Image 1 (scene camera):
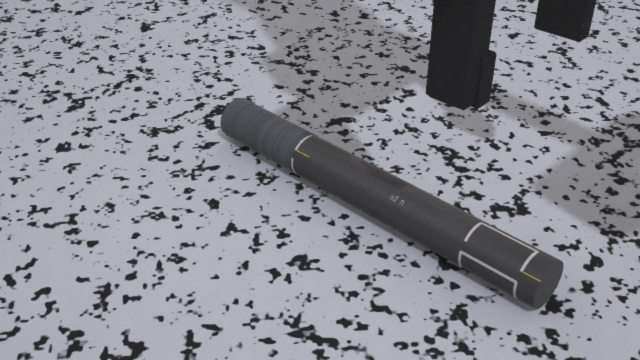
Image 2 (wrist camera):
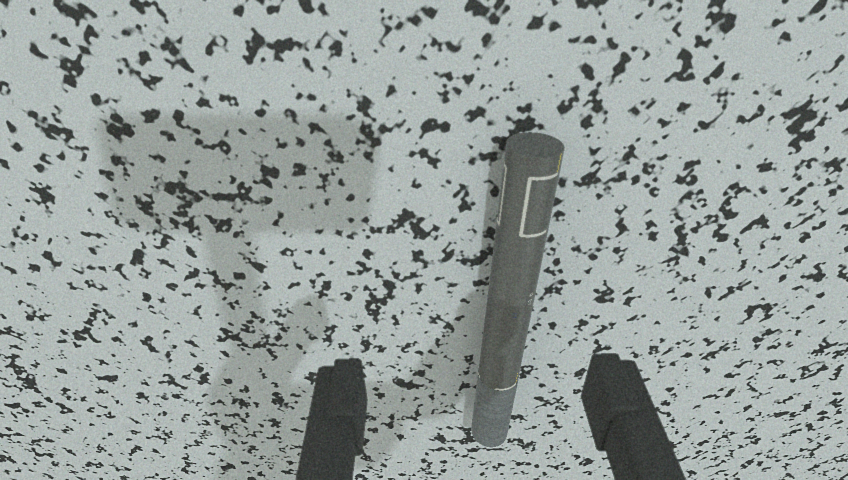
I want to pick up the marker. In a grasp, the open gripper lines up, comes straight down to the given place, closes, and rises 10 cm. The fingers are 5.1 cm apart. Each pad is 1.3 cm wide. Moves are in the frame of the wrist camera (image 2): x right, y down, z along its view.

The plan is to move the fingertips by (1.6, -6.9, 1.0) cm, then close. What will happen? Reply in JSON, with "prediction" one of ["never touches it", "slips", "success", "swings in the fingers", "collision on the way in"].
{"prediction": "never touches it"}

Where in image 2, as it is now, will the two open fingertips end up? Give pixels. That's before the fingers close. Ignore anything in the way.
(432, 95) and (635, 90)

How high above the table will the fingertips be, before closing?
1.2 cm
